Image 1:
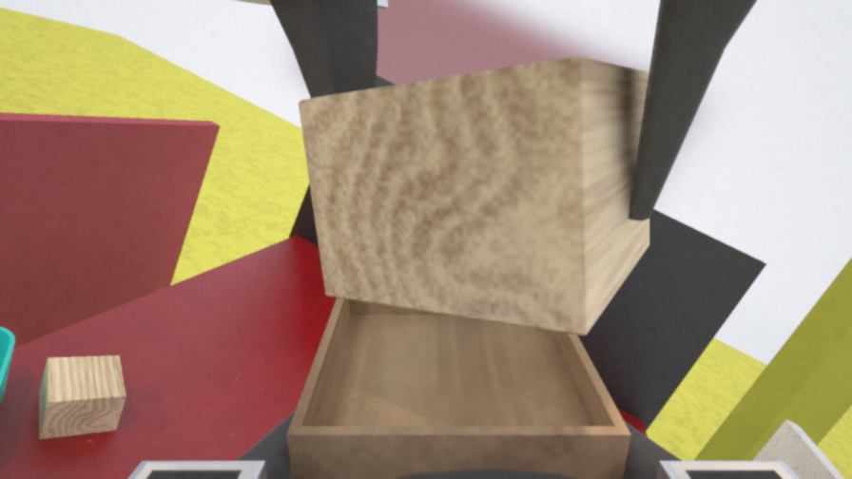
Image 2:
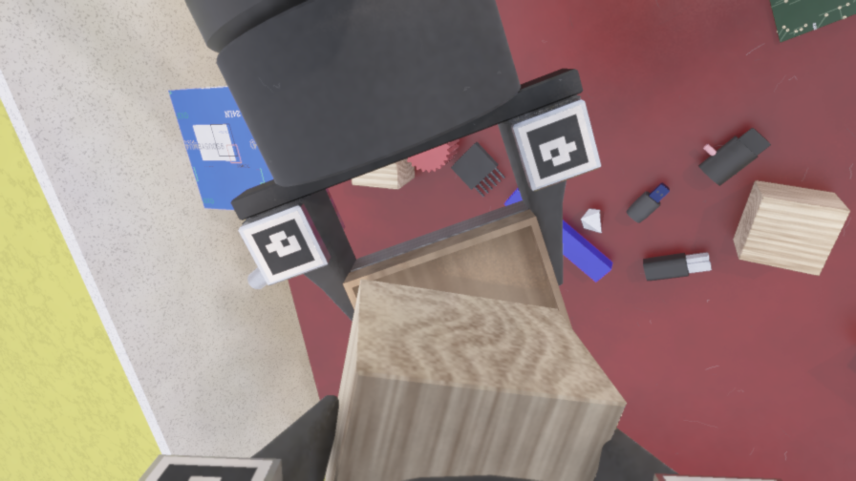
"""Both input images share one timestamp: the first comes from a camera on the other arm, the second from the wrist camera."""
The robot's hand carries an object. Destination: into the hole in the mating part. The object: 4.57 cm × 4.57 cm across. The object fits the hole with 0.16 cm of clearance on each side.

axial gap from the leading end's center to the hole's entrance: 15.8 mm
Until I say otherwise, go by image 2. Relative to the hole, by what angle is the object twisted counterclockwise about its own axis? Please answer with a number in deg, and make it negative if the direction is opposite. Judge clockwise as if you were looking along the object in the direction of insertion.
-33
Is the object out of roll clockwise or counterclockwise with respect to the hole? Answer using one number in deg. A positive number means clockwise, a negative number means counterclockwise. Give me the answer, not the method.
+33
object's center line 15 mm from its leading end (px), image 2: (448, 421)
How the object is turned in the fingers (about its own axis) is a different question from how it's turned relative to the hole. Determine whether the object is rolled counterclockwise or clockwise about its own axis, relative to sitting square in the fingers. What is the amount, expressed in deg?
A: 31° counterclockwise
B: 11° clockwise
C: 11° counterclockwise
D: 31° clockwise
B
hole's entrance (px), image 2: (470, 339)
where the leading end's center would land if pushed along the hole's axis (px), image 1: (493, 341)
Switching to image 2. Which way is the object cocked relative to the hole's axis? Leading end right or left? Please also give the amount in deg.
left, 7°
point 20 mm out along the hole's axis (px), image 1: (452, 248)
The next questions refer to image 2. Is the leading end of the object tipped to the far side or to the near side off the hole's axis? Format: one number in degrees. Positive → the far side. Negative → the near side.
-6
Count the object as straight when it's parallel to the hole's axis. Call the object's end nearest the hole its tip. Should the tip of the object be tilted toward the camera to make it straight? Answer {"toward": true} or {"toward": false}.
{"toward": false}
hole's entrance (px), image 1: (450, 340)
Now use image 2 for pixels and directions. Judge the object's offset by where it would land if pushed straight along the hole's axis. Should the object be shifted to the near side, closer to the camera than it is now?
Yes
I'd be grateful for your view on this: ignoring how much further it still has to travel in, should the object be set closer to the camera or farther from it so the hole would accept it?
closer
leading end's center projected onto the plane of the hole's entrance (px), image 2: (439, 347)
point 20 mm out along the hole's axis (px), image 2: (475, 378)
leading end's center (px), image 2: (439, 378)
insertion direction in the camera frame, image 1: [0.00, 0.93, 0.36]
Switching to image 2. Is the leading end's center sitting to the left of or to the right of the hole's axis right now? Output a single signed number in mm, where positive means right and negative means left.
-8.5
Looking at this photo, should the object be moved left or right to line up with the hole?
It should be moved right.
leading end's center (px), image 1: (497, 270)
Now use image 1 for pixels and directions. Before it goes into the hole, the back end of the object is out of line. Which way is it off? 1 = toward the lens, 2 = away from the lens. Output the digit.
2
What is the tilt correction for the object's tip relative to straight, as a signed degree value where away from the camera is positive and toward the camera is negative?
+7°
